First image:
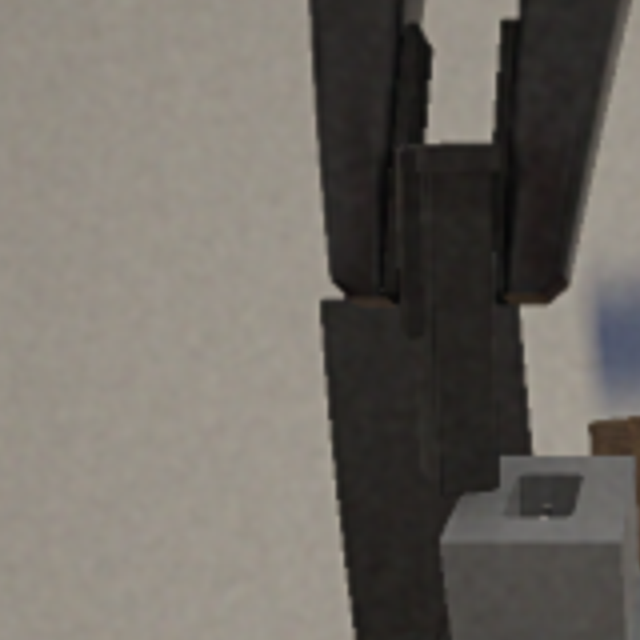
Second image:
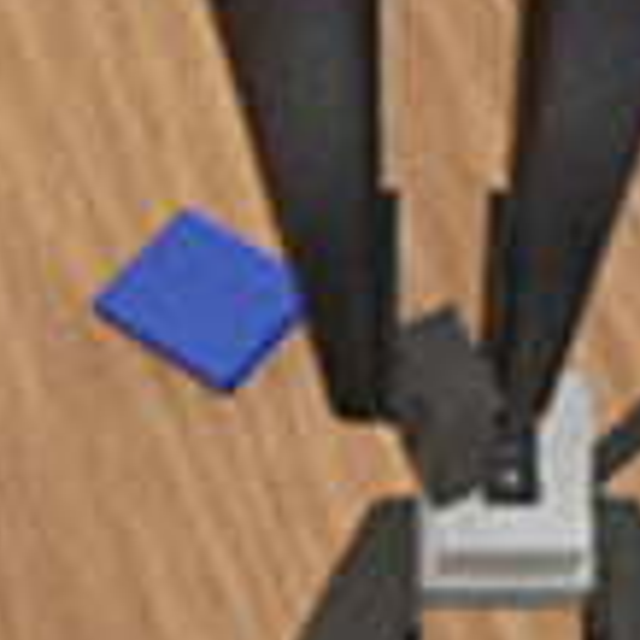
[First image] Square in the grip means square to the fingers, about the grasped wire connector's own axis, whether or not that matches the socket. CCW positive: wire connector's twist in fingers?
+26°
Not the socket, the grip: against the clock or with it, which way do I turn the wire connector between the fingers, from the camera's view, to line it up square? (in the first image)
with
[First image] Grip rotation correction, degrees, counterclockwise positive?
-26°
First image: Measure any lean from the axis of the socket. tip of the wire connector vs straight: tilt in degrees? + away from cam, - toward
-5°
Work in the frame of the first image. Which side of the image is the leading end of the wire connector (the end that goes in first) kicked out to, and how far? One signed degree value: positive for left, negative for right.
2°
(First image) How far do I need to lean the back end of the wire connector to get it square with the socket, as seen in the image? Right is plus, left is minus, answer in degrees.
-2°
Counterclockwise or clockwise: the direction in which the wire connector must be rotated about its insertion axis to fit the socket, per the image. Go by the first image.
clockwise
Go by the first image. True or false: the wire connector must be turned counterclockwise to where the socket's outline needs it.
False
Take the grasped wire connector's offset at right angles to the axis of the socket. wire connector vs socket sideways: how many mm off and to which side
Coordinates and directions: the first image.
6.8 mm, left
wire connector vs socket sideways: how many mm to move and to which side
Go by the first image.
6.8 mm, right
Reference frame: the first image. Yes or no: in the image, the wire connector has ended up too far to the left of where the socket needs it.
Yes
